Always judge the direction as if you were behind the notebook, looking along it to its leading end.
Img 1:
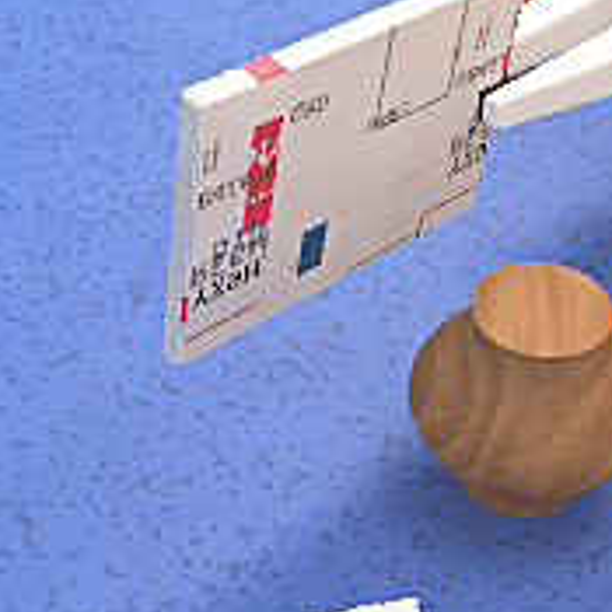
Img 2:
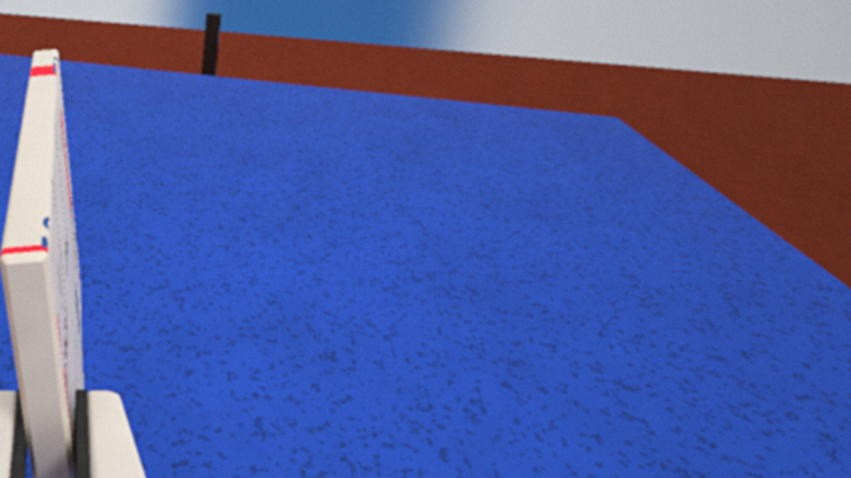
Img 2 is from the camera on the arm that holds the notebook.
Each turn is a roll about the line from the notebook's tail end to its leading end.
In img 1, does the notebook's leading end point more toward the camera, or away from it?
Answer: Toward
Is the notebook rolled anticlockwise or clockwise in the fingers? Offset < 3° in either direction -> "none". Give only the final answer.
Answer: Anticlockwise
